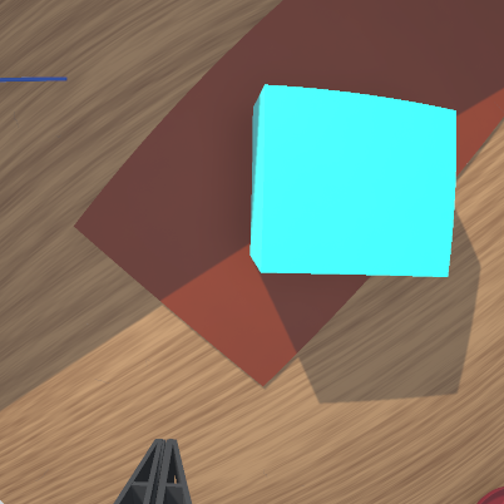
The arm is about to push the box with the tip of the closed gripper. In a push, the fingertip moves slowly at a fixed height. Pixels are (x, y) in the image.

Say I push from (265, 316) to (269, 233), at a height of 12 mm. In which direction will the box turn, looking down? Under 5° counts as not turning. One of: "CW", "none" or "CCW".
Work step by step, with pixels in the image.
In the image, it goes mostly up.
The center of mass is at (349, 184). Projected to the push's height, it's at (340, 185).
The push's line passes left of the center of mass.
Pushing up, left of the center of mass, turns it clockwise.
Answer: CW
